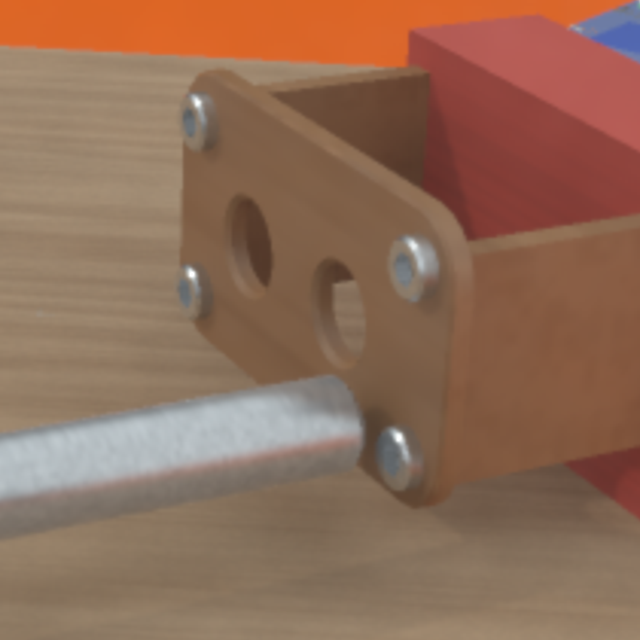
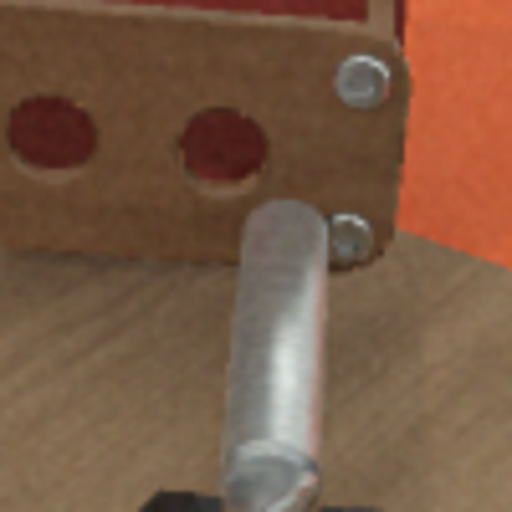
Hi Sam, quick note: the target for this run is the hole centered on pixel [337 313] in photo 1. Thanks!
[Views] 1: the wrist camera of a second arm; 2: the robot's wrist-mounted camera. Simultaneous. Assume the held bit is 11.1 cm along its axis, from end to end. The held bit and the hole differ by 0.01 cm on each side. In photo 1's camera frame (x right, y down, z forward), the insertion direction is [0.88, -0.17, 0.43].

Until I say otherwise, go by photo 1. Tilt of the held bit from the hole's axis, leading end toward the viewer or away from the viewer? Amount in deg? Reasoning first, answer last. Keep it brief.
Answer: If it were straight, the held bit would be seen about 62° from end-on
It's seen about 62° from end-on
Its rear end leans 62 - 62 = 0°
Answer: 0°
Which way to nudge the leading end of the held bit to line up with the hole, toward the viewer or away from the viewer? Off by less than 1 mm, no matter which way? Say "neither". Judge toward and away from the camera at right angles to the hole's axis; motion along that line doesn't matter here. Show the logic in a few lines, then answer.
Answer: Photo 1: leading end at (344, 422), hole at (337, 313)
Photo 2: leading end at (285, 233), hole at (222, 152)
Let g be the gap along the axis, d the offset away from photo 1's camera, and s the offset downward in photo 1
s ≈ 10.5 mm
In photo 1 it looks 1.0 mm out along the axis: 0.88 g + 0.47 d - 0.01 s = 1.0
In photo 2 it looks 8.3 mm across the axis (right is positive): -0.85 d + 0.53 s = 8.3
Solving: g = 3.0 mm, d = -3.2 mm
Answer: away
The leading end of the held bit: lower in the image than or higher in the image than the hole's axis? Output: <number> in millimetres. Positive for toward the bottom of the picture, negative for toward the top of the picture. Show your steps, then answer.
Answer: Leading end at (344, 422), hole at (337, 313)
Gap along the axis ≈ 3.0 mm
Pushed straight in, it lands at (372, 417)
Its miss has a component of 108.3 px toward the bottom of the picture
Scale that way ≈ 10.35 px/mm
Offset = 108.3 / 10.35 = 10.5 mm
Answer: 10.5
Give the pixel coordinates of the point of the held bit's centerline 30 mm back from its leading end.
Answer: (56, 476)
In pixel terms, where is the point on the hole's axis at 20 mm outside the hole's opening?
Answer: (150, 345)
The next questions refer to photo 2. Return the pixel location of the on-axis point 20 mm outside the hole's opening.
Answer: (209, 238)
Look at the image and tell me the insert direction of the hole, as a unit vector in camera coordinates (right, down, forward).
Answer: [0.06, -0.50, 0.86]
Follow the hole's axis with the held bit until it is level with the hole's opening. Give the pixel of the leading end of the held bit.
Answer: (287, 220)
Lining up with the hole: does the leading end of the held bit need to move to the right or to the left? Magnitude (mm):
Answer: left, 8.0 mm
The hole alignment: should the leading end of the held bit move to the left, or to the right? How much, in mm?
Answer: left, 8.0 mm
